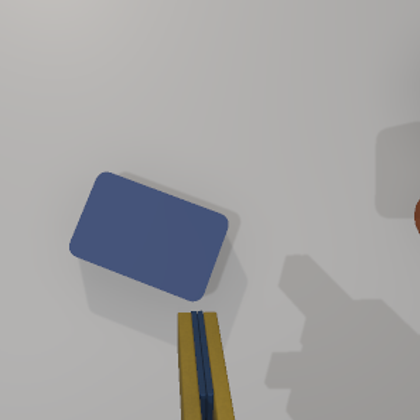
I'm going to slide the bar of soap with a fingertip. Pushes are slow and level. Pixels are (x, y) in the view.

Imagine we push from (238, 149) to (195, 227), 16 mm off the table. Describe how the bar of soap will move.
It slides, and turns clockwise by about 25° (seen from above).
